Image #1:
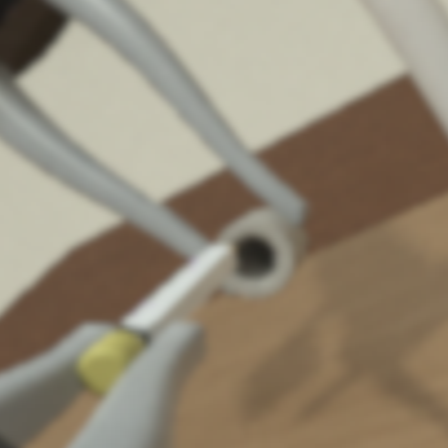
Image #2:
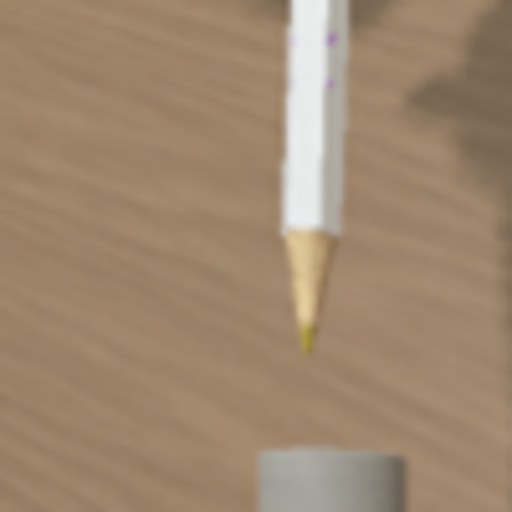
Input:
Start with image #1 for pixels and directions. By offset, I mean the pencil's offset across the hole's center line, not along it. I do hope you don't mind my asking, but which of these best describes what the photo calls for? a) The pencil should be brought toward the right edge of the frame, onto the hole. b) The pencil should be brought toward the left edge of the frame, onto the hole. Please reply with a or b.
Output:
a
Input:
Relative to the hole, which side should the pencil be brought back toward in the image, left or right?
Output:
Right
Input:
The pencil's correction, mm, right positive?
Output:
2 mm
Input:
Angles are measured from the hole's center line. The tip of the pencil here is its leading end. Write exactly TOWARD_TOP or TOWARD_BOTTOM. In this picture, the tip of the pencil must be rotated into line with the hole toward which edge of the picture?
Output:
TOWARD_BOTTOM
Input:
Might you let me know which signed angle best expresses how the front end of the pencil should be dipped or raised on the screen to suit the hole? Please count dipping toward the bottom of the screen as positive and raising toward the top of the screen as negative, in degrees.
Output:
+2°
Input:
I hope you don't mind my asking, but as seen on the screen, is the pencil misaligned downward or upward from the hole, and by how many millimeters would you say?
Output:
Upward, 5 mm
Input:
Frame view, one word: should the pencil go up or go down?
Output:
down
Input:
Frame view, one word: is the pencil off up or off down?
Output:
up
